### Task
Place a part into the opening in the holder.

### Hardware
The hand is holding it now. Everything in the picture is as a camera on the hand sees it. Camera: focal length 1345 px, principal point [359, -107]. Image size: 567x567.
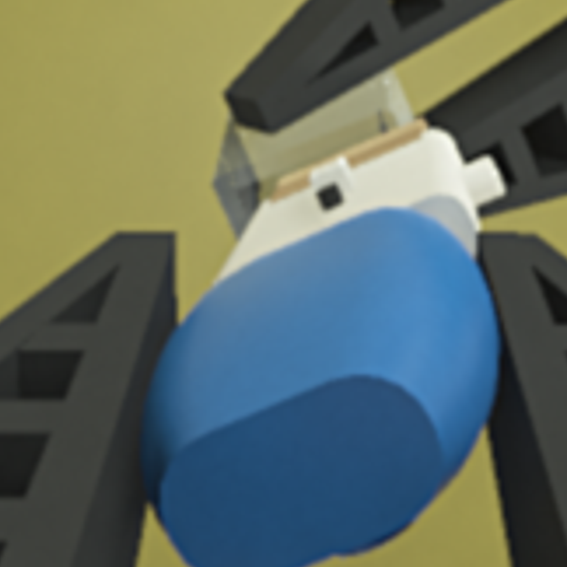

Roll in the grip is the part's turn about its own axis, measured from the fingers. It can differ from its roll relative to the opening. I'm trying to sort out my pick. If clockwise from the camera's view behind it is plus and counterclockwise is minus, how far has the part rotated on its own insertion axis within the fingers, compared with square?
-25°

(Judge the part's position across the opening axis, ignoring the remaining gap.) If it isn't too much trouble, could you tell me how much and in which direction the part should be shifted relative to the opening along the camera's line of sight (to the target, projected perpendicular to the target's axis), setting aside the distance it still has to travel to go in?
2.7 mm away from the camera

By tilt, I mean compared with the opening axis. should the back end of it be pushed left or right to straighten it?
right

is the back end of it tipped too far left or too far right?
left

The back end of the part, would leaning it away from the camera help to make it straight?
Yes

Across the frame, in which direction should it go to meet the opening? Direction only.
left

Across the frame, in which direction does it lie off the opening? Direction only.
right
